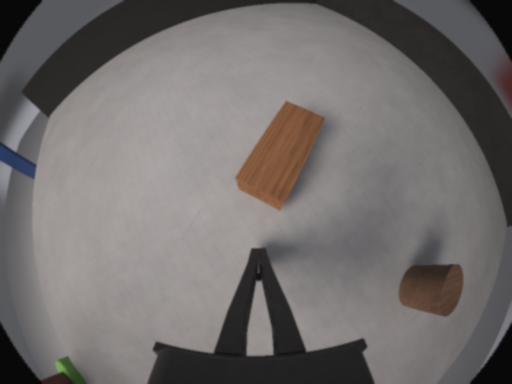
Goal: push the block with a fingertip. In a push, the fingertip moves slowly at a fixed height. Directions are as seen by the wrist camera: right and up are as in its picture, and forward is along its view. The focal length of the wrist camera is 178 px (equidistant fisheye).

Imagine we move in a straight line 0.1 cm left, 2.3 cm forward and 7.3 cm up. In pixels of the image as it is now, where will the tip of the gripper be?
(257, 168)

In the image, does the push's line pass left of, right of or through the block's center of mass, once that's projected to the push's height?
Left of it

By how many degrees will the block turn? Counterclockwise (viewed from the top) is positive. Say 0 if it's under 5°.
-19

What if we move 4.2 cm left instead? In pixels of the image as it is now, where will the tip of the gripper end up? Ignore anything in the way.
(206, 255)

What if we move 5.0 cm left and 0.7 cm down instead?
(198, 263)

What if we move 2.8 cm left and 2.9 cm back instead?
(216, 271)
